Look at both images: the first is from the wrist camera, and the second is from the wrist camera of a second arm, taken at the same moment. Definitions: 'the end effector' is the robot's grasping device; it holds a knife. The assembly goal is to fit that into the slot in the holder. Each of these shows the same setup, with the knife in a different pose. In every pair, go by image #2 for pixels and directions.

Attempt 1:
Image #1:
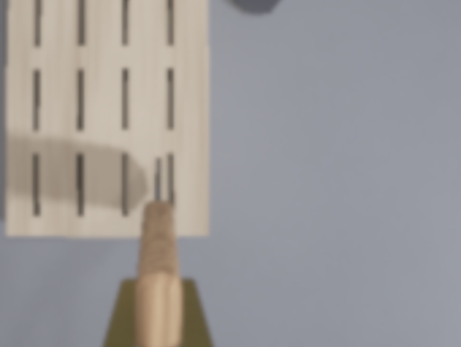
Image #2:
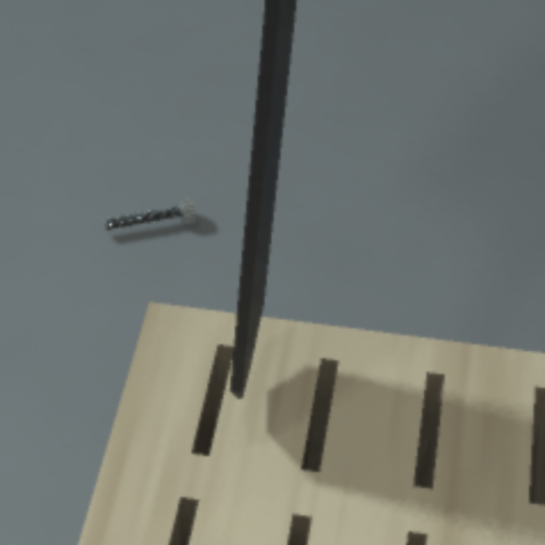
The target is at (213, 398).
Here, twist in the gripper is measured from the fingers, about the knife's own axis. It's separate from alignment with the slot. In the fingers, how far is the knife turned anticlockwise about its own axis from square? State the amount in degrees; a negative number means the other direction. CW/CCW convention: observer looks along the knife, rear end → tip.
0.0
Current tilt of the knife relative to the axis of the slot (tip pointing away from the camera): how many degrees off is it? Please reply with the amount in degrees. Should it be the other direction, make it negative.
-9.0
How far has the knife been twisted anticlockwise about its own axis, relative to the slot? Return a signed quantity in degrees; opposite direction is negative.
0.0
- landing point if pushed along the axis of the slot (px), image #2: (242, 402)

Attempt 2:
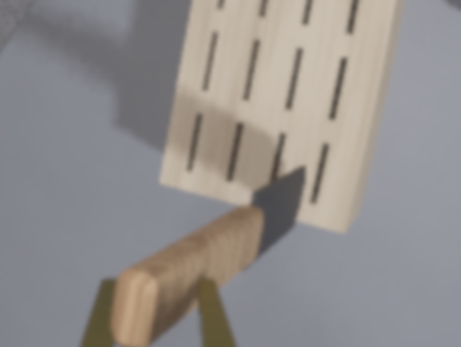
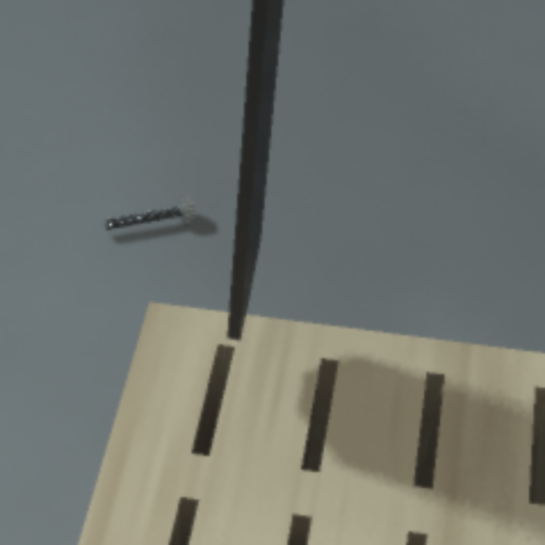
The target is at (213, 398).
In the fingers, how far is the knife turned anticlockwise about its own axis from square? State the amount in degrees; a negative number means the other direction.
-9.6
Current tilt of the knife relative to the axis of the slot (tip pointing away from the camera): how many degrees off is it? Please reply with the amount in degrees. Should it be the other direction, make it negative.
-1.5
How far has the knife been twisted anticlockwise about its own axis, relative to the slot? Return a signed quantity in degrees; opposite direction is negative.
0.8
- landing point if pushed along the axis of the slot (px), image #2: (238, 369)

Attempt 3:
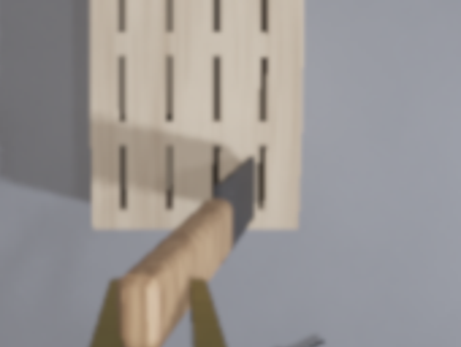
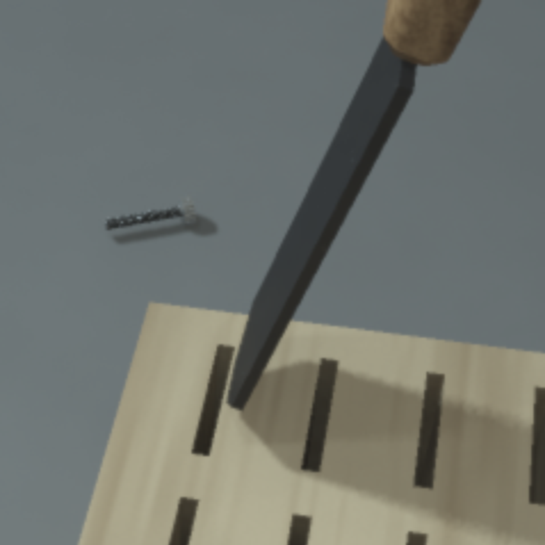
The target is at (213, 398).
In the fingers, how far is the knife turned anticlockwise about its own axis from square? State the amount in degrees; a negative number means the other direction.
1.0
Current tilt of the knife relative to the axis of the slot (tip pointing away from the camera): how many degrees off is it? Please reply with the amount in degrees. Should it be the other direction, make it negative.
1.6
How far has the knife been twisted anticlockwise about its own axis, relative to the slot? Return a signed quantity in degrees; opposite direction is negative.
0.9
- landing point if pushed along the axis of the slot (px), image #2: (232, 392)
